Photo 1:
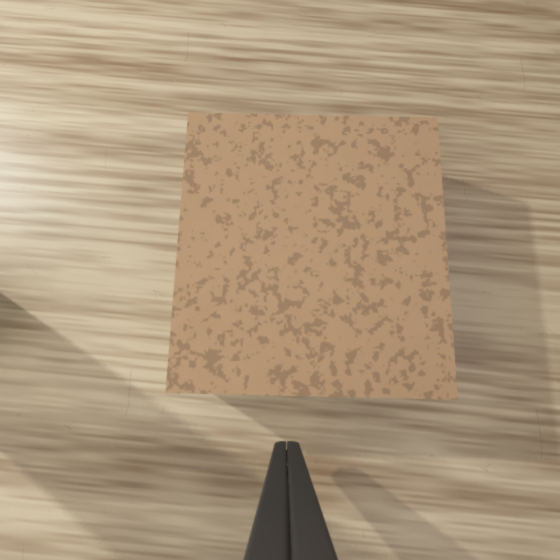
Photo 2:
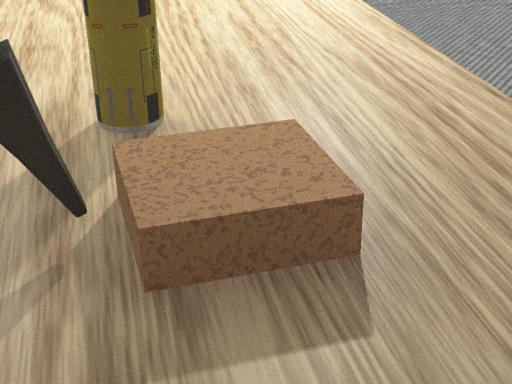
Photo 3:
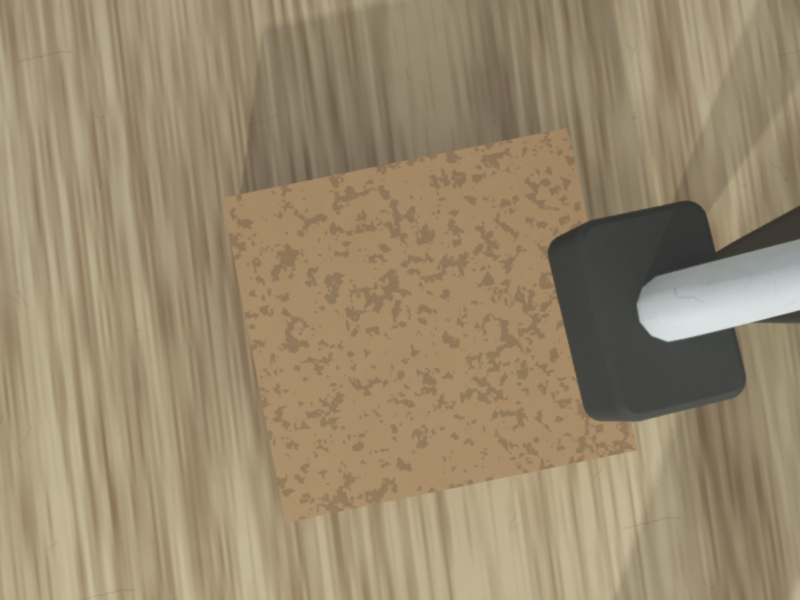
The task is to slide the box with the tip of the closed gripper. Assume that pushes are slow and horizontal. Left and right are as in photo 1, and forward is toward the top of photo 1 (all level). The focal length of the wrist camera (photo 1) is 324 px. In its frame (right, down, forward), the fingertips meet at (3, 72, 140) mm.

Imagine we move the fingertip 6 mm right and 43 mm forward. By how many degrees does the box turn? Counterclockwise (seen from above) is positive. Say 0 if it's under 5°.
0

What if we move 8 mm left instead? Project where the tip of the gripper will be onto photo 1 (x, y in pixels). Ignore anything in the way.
(268, 446)

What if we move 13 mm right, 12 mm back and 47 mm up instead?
(335, 543)

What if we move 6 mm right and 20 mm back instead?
(301, 498)

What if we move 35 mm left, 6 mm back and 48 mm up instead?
(167, 525)

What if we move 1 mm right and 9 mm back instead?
(288, 470)
